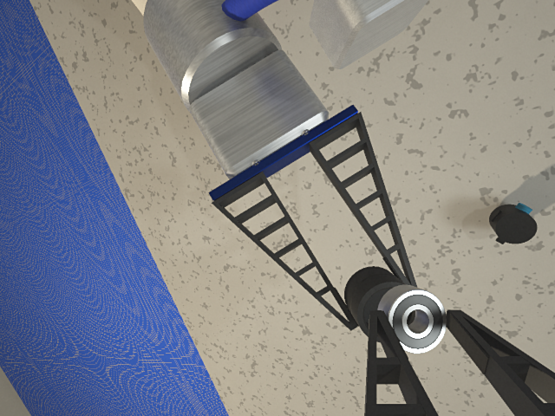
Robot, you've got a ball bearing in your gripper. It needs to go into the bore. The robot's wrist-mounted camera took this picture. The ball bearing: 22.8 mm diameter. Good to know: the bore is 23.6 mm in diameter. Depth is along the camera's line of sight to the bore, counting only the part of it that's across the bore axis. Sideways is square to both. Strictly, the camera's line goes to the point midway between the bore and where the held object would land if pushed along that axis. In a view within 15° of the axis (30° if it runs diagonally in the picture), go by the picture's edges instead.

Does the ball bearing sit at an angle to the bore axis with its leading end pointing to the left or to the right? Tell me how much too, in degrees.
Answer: Left, 10°
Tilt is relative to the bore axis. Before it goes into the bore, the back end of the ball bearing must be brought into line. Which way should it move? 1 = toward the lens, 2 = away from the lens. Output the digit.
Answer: 2
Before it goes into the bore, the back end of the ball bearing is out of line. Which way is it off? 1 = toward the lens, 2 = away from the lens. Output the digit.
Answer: 1
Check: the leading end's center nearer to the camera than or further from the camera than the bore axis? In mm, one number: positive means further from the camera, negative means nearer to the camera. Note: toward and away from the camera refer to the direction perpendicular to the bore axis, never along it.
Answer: -11.7
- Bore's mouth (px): (389, 313)
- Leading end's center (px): (405, 314)
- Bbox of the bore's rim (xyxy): [364, 289, 413, 336]
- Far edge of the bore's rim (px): (404, 329)
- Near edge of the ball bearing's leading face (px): (385, 293)
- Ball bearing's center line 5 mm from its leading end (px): (412, 318)
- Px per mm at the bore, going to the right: 2.1
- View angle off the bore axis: 35°
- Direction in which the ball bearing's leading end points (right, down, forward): [-0.12, 0.06, 0.99]
